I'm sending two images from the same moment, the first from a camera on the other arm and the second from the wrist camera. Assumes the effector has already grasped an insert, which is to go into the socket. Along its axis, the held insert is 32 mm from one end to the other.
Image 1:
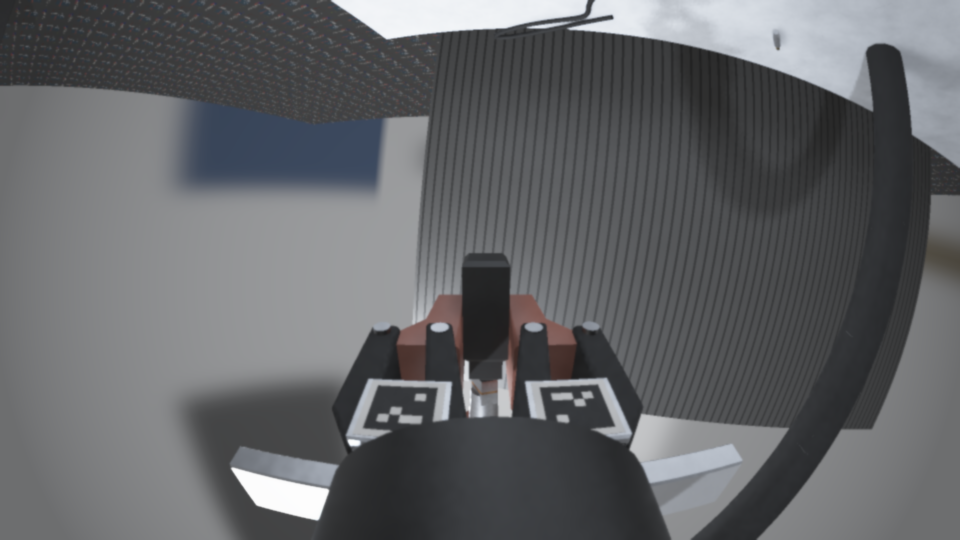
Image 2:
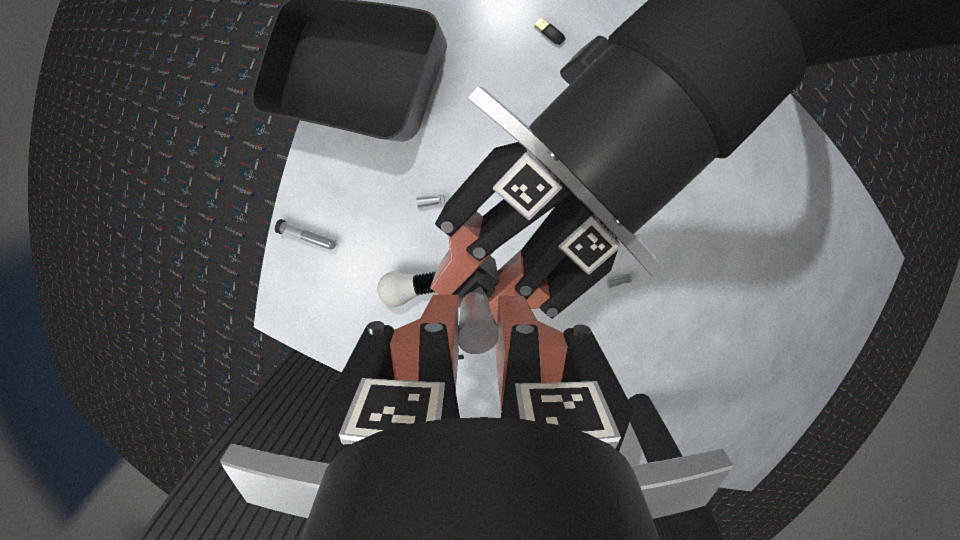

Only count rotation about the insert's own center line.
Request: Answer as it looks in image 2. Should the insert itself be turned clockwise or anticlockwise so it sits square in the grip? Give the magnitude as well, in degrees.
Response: 31° clockwise

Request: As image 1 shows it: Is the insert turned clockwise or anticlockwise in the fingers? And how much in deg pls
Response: 31° clockwise

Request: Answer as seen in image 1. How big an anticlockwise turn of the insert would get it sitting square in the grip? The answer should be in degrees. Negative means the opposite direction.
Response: 31

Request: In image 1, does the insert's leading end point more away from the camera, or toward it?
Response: Toward

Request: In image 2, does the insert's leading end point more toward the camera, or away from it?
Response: Away
